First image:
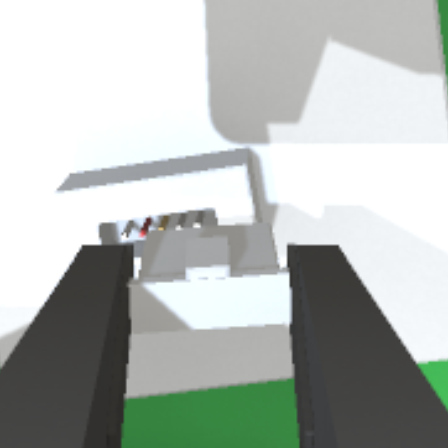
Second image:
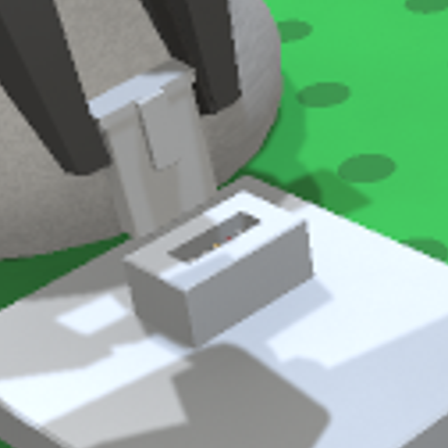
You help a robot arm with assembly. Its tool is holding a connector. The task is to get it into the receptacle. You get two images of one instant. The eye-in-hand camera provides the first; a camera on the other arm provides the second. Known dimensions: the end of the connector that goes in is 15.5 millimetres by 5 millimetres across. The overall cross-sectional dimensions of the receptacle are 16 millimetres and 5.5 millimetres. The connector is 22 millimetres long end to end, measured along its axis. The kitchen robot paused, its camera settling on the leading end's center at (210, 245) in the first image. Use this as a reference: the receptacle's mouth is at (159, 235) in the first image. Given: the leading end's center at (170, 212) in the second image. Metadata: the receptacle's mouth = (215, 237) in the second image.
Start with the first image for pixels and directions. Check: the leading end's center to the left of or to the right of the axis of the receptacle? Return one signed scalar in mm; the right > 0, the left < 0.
7
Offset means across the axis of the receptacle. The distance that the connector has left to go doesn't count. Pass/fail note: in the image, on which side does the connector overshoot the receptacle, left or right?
Right
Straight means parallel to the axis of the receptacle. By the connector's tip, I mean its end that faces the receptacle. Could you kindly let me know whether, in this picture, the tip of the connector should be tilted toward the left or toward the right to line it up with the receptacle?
The tip should be tilted toward the right.
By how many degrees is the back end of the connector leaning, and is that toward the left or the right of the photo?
4°, toward the right.
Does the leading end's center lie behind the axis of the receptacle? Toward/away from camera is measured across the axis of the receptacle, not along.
no
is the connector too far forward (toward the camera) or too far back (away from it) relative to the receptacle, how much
too far forward, 4 mm
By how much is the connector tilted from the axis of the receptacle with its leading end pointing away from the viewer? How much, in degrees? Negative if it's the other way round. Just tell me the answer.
2
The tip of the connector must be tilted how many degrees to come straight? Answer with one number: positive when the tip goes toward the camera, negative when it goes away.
+2°
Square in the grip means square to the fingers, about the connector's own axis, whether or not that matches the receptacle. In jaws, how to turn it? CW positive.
+4°
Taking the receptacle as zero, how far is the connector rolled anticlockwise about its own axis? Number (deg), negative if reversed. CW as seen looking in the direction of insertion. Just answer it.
-5
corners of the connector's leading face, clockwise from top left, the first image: (146, 230), (271, 221), (273, 260), (149, 268)
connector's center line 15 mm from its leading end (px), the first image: (210, 283)
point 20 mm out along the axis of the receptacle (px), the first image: (138, 285)
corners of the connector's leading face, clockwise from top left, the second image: (120, 229), (201, 184), (220, 195), (138, 241)
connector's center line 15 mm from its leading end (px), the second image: (147, 128)
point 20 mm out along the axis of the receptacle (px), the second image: (195, 124)
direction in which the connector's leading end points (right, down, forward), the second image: [0.13, 0.75, 0.65]
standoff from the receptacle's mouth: 8 mm
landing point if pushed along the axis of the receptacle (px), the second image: (179, 258)
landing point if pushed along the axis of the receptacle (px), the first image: (215, 226)
